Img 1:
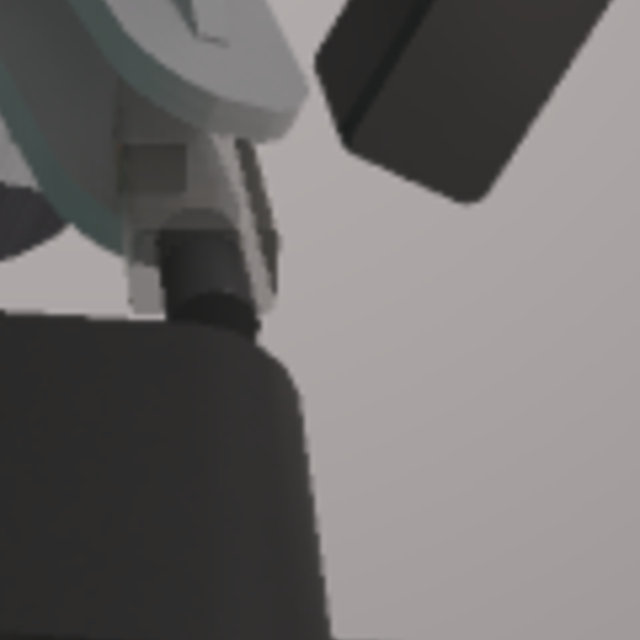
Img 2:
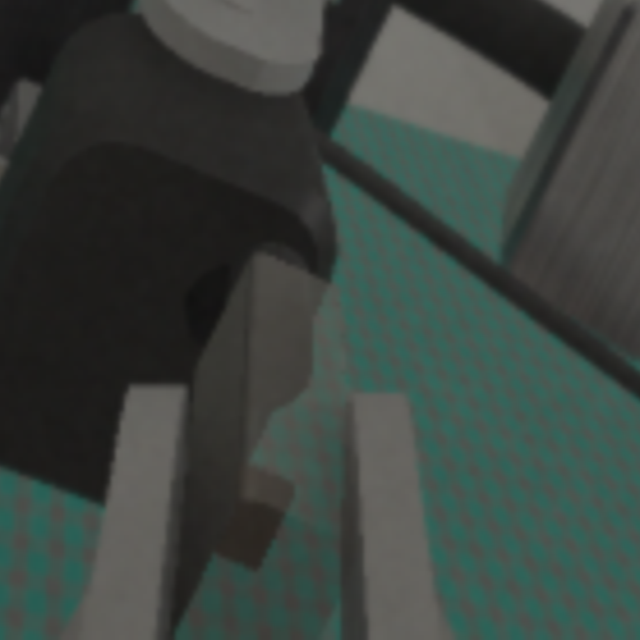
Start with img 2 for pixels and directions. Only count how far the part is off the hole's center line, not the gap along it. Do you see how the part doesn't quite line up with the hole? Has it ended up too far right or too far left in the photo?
It's ended up too far right.
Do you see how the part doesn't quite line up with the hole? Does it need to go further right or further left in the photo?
It needs to go further left.
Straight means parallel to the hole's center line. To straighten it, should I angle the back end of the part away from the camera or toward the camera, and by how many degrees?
Toward the camera, 2 degrees
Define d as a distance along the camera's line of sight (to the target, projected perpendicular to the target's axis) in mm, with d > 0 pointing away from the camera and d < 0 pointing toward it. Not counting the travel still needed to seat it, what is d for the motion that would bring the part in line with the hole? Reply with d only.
4.9
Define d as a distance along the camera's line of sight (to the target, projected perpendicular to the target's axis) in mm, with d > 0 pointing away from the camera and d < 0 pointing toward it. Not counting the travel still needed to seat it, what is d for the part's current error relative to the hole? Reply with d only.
-4.9
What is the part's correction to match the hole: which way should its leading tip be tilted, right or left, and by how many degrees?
Left, 6 degrees
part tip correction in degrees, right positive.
-6
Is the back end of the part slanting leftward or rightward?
It slants leftward.
